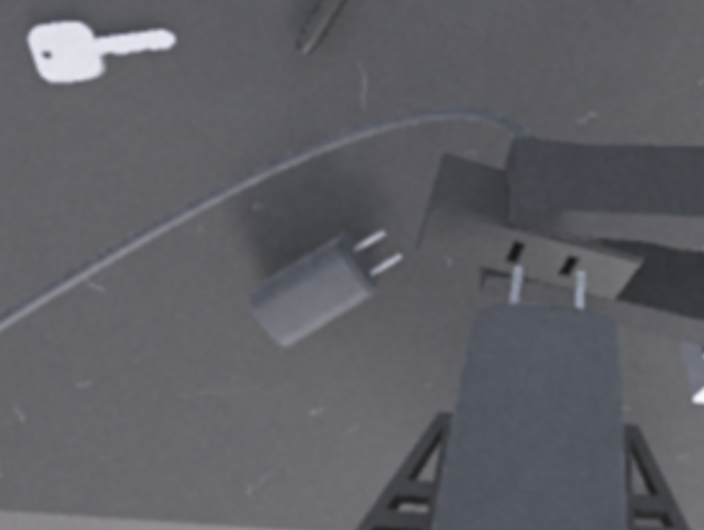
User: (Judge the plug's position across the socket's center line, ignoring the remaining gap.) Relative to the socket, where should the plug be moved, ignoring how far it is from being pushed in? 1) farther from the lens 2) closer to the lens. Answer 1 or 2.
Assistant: 1
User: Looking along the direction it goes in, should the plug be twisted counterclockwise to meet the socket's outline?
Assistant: No.
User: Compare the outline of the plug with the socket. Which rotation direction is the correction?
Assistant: Clockwise
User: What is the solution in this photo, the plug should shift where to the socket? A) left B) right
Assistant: A
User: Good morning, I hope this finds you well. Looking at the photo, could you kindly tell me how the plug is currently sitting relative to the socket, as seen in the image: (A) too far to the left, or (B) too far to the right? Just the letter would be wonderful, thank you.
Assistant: B
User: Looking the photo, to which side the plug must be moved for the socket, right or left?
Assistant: Left
